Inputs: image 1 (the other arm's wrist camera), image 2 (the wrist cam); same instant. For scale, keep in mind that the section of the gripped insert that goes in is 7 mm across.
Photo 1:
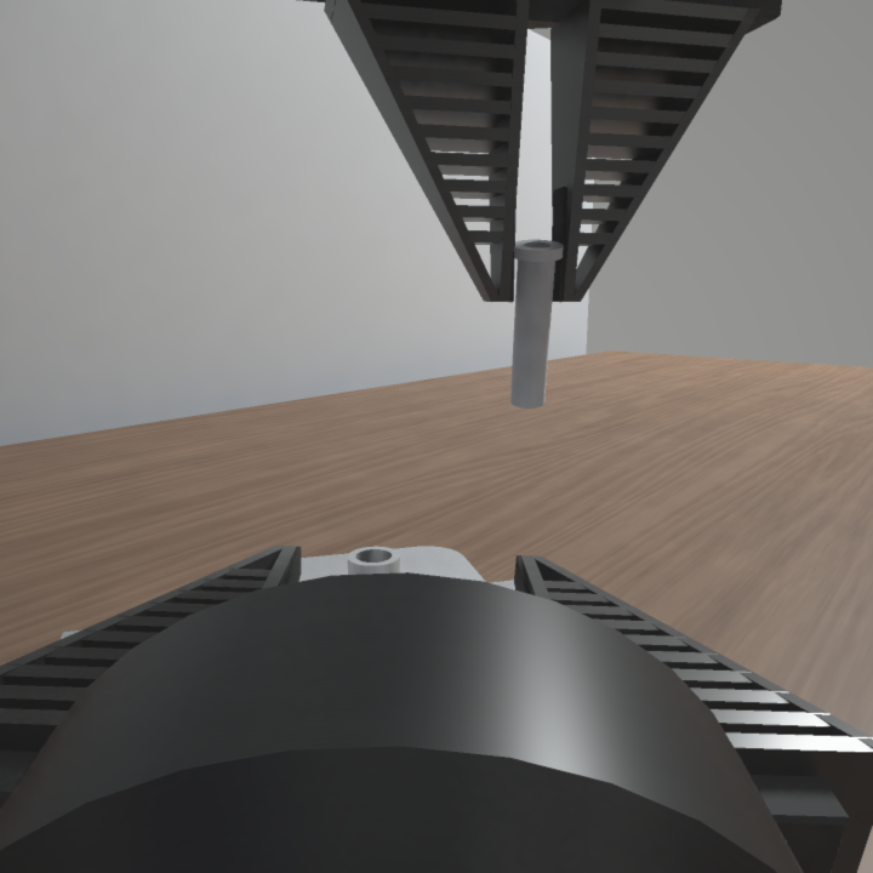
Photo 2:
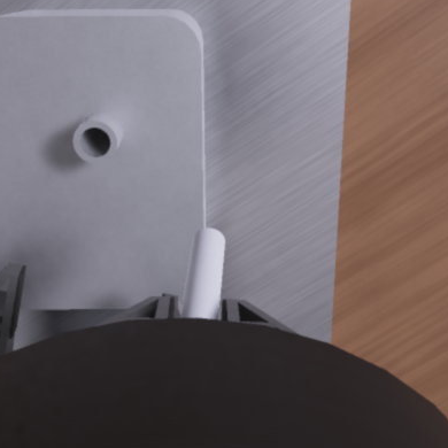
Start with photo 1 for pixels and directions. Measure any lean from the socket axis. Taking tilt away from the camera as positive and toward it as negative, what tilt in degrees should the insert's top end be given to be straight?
+15.1°

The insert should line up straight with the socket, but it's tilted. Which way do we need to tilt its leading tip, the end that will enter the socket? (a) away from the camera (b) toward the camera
b

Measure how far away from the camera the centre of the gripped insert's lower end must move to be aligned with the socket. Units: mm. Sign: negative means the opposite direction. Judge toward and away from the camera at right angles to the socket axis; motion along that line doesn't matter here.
4.1

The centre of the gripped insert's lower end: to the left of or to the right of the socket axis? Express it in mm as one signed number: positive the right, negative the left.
32.4

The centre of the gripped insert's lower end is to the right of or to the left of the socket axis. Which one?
right

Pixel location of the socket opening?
(373, 555)

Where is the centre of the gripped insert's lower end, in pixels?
(527, 401)

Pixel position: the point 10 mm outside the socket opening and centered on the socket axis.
(373, 512)

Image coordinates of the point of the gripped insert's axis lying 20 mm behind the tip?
(533, 306)

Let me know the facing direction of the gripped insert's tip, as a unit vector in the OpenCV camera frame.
[0.00, 0.89, 0.45]

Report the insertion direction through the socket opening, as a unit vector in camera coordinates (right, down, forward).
[0.00, 0.98, 0.21]

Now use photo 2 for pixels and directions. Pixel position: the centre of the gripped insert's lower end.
(208, 241)

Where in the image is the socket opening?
(95, 142)

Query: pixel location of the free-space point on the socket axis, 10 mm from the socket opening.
(88, 152)

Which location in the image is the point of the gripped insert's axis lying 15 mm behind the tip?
(203, 287)

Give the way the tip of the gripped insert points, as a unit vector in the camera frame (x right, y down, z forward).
[0.06, -0.55, 0.83]

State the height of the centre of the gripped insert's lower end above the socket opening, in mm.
35.3

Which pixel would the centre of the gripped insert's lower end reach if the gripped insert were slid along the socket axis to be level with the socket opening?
(209, 189)

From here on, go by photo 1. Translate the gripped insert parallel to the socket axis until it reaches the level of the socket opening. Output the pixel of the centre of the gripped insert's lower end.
(522, 564)
